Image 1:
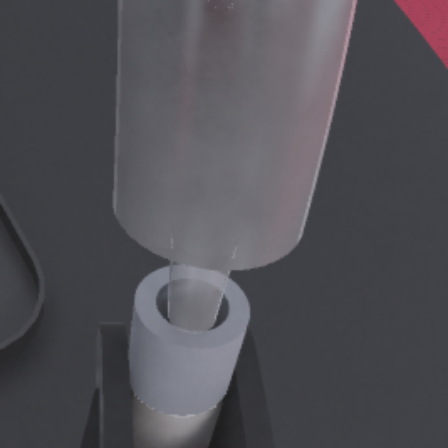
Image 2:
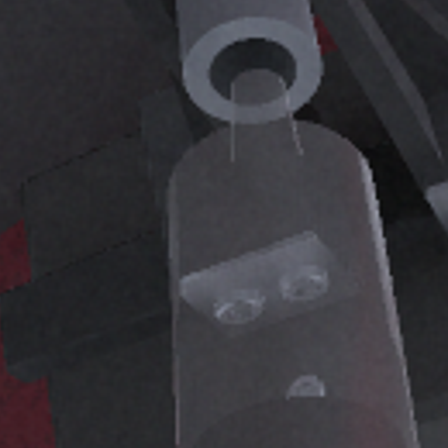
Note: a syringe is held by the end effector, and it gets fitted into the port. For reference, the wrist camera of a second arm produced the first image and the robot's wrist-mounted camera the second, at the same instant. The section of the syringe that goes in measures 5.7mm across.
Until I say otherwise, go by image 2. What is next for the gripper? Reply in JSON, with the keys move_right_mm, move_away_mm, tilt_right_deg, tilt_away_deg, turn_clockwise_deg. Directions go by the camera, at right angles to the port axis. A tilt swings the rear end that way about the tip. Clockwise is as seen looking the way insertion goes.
{"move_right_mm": -0.2, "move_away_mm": -1.8, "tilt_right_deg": 1, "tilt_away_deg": 0, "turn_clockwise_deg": 0}

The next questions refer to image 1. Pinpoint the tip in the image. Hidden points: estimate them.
(191, 315)

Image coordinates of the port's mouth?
(192, 303)

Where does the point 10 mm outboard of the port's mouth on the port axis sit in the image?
(208, 222)

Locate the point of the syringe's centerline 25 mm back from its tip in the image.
(228, 66)

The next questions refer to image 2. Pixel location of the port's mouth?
(253, 72)

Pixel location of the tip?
(257, 89)

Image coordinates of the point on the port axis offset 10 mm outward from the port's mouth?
(265, 153)

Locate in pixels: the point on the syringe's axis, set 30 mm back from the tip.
(289, 373)

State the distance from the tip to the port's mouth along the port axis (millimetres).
0 mm

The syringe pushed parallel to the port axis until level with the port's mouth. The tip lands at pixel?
(257, 88)

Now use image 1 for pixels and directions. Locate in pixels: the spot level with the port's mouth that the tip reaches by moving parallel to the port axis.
(191, 317)
